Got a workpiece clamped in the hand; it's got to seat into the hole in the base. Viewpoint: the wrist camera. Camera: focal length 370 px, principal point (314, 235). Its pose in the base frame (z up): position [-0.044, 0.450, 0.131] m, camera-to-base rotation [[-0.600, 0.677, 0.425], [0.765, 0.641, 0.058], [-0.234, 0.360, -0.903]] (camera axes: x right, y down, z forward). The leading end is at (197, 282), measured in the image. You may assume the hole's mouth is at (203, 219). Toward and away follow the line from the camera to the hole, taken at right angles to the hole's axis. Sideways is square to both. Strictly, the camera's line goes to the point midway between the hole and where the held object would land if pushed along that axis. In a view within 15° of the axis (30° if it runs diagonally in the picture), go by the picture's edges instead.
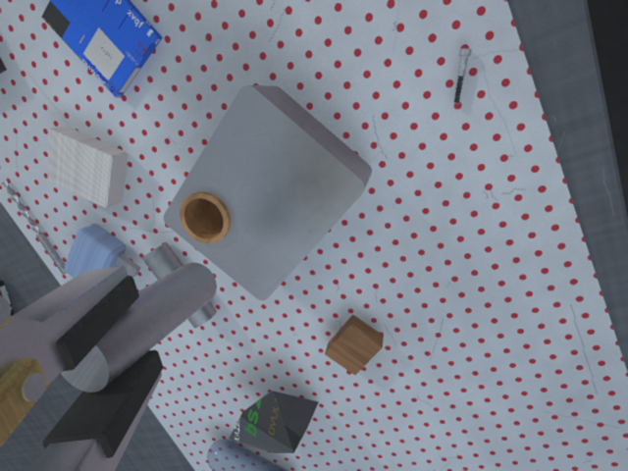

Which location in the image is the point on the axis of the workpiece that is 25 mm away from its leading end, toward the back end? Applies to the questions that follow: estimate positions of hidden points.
(153, 312)

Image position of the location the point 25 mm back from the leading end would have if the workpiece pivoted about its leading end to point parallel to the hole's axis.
(156, 320)

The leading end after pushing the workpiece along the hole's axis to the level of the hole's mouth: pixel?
(236, 246)

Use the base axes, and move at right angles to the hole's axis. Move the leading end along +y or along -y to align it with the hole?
-y

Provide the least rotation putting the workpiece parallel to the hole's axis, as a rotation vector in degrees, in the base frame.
[-5, 4, 0]

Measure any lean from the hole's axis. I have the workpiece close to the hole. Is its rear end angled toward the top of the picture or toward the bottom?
Top

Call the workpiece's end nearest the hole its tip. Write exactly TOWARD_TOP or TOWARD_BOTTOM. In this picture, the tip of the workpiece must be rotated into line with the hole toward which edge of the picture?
TOWARD_TOP

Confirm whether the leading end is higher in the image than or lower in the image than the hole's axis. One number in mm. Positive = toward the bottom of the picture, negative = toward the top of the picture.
19.2

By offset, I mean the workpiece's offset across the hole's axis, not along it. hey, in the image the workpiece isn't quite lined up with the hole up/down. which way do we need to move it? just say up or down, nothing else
up

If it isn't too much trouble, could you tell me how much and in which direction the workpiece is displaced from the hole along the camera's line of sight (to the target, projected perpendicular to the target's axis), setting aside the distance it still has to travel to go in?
4.7 mm toward the camera

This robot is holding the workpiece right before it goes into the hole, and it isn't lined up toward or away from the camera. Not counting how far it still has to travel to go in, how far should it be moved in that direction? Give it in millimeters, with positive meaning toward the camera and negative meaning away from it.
-4.7 mm

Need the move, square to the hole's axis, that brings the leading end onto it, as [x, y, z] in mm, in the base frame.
[0.0, -19.8, 0.0]
